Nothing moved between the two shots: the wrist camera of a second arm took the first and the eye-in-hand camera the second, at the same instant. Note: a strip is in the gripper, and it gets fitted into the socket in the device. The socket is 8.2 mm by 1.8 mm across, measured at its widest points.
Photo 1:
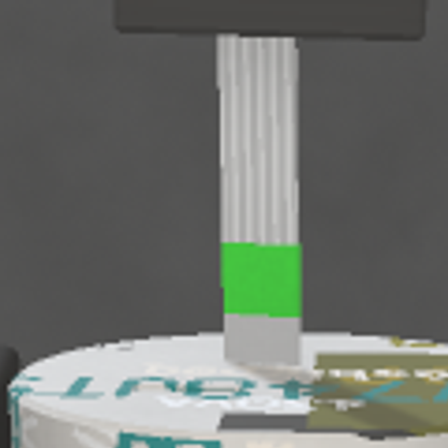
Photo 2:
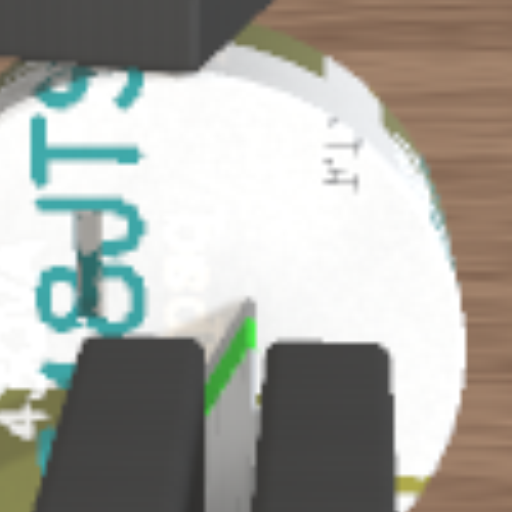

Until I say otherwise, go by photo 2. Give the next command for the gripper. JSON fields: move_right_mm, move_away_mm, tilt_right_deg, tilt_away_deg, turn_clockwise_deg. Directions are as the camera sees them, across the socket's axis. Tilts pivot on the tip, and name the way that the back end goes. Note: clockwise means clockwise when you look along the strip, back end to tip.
{"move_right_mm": -10.9, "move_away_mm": -3.6, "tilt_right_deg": -1, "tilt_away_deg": 1, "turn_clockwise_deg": -29}
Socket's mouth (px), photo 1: [188, 388]
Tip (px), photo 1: [262, 362]
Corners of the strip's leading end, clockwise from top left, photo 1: [224, 360], [229, 359], [301, 364], [296, 365]
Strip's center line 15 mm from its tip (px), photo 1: [259, 182]
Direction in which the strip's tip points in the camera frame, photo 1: [0.01, 0.98, 0.20]
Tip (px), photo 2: [226, 339]
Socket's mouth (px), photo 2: [87, 267]
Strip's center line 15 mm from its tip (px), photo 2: [226, 417]
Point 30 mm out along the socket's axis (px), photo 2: [43, 438]
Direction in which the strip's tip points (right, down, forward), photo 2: [-0.04, -0.40, 0.92]
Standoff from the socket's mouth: 0.3 mm
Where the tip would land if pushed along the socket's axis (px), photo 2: [227, 338]
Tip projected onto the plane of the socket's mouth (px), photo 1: [262, 365]
